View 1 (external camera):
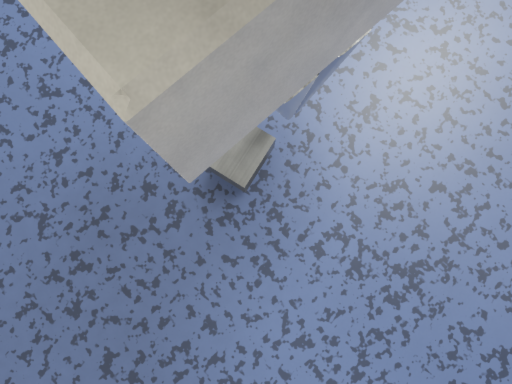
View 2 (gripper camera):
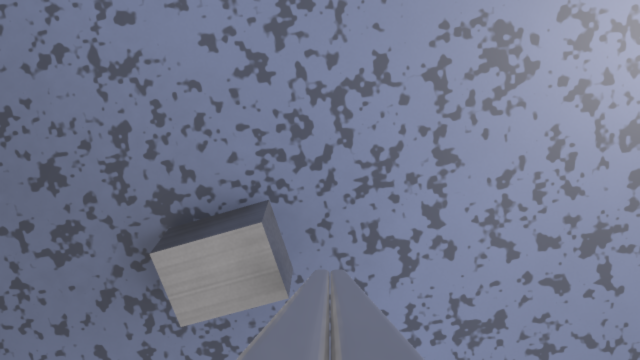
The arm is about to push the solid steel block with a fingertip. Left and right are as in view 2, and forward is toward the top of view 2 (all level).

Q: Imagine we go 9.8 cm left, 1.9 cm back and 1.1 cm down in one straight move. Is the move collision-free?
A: Yes.
